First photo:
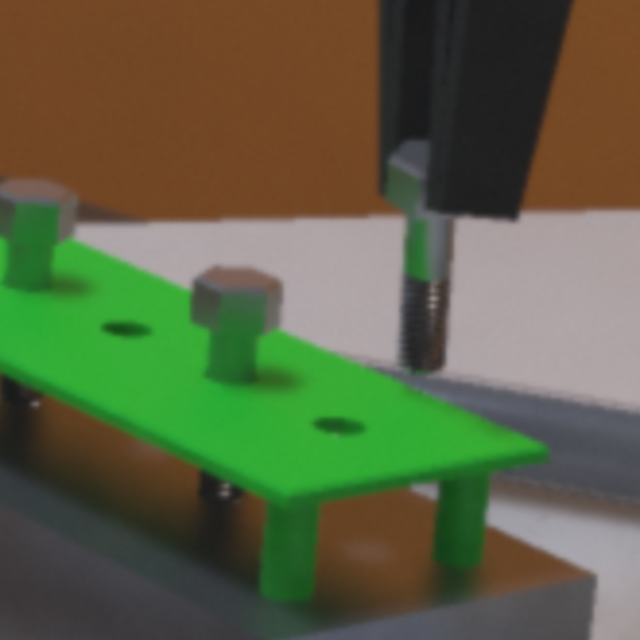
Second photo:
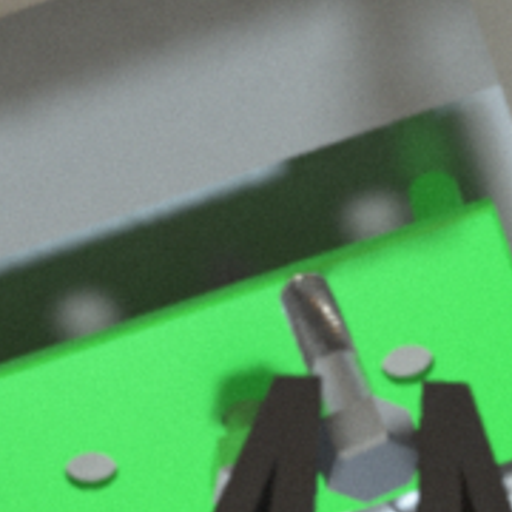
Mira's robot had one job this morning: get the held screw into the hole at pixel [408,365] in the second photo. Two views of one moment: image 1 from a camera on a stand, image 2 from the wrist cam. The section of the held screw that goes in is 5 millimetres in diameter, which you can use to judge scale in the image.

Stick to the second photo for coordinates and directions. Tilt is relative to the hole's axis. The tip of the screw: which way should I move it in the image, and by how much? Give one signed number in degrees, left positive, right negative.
-9°
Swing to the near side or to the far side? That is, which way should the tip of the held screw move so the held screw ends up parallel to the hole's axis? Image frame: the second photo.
far side
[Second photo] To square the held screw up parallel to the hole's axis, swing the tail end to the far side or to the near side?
near side
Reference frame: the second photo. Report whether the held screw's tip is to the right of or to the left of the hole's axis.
left
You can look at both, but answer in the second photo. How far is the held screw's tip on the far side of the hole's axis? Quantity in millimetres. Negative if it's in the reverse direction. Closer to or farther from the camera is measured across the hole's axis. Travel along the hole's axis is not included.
-14
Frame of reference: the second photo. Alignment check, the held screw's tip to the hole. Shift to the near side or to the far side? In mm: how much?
far side, 14 mm
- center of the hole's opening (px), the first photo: (339, 426)
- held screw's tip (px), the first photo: (421, 363)
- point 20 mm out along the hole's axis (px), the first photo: (357, 221)
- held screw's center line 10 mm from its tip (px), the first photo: (427, 272)
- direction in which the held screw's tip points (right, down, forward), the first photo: [-0.09, 0.81, 0.57]
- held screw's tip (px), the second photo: (303, 291)
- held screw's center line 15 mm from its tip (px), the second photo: (351, 409)
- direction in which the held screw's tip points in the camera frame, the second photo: [-0.30, -0.64, 0.71]
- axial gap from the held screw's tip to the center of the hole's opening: 3 mm
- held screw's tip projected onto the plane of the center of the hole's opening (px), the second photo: (300, 274)
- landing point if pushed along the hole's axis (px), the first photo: (418, 388)
